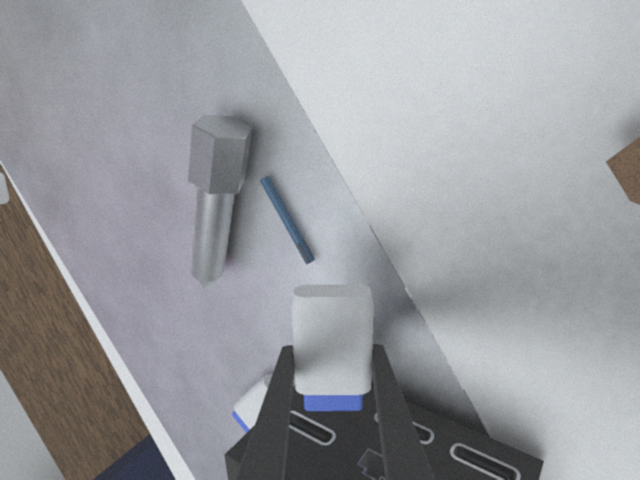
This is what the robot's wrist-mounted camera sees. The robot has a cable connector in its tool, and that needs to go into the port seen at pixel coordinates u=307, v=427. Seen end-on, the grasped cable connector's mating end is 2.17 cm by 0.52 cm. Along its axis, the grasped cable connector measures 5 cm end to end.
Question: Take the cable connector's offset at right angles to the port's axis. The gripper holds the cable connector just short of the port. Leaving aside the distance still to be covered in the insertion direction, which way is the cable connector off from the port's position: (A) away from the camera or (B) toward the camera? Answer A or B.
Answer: B
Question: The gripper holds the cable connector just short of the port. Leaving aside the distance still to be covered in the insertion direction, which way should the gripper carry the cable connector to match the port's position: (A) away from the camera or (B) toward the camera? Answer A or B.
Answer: A
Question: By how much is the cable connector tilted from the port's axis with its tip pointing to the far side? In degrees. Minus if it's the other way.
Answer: -1
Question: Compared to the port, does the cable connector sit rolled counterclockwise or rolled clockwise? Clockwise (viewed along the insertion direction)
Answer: Counterclockwise
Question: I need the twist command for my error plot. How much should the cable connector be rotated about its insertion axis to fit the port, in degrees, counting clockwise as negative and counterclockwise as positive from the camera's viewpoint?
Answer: -33°
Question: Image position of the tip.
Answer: (333, 406)
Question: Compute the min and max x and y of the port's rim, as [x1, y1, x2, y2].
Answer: [283, 412, 332, 443]
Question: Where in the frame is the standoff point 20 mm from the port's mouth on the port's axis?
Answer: (305, 388)
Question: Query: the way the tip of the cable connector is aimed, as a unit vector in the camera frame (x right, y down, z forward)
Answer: [0.02, 0.91, 0.40]
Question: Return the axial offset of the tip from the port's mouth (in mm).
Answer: 14.7
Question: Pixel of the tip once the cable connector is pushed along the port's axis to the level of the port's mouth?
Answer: (333, 434)
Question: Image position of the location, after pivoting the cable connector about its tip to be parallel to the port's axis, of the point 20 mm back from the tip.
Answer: (332, 363)
